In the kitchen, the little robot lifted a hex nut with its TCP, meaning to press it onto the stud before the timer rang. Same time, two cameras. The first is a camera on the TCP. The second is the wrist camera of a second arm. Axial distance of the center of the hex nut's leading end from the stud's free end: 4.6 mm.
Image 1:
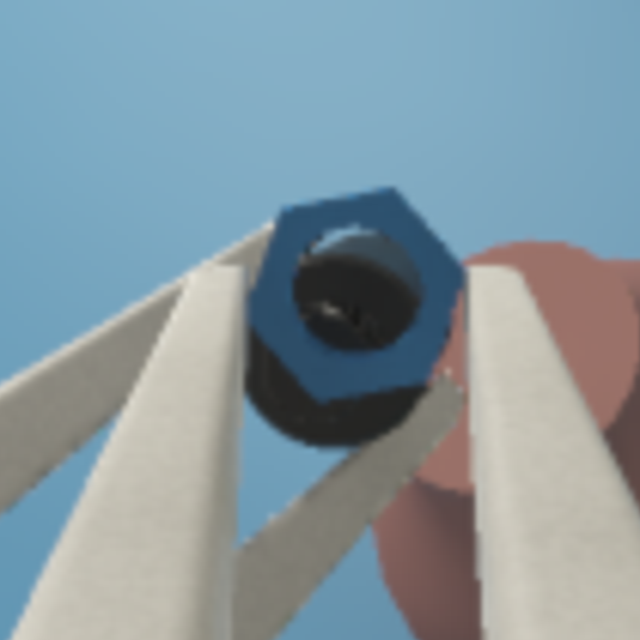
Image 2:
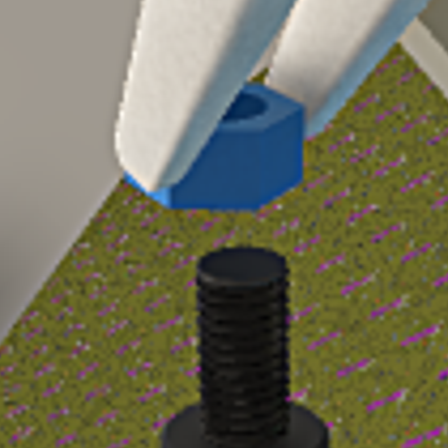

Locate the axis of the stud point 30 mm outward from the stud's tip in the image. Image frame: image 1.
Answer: (276, 406)
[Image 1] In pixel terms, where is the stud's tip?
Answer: (317, 367)
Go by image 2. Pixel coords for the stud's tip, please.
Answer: (242, 263)
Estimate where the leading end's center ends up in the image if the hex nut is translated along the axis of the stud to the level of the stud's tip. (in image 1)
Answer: (362, 285)
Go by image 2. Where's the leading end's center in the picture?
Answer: (214, 184)
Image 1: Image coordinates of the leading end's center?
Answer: (358, 289)
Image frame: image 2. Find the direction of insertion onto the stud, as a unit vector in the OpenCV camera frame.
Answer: [0.03, 0.86, 0.51]
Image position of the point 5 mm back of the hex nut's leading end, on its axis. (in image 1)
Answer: (355, 293)
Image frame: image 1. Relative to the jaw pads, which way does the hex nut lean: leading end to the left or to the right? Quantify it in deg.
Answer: right, 2°
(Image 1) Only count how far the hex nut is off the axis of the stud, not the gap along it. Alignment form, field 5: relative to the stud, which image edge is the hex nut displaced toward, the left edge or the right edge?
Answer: Right edge
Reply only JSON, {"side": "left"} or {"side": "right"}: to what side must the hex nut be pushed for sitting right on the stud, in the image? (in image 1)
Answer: {"side": "left"}
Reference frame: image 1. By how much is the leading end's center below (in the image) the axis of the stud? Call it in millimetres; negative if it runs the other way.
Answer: -5.6
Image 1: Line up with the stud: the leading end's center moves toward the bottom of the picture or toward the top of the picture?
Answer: down
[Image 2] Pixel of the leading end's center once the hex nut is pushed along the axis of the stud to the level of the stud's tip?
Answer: (215, 235)
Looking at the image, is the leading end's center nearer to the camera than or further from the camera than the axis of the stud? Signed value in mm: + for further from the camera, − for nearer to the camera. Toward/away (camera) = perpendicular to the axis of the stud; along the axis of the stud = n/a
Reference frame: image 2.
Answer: 6.1
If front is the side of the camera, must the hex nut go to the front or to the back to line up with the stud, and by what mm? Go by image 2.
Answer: To the front, 6.1 mm.
